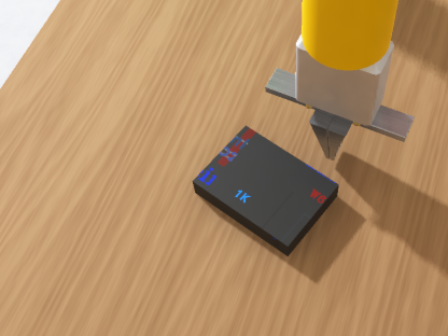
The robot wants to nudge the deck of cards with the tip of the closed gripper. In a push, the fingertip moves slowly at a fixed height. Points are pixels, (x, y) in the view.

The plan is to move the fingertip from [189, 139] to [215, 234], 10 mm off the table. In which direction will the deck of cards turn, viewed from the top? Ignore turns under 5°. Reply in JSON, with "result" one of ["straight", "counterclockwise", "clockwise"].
{"result": "counterclockwise"}
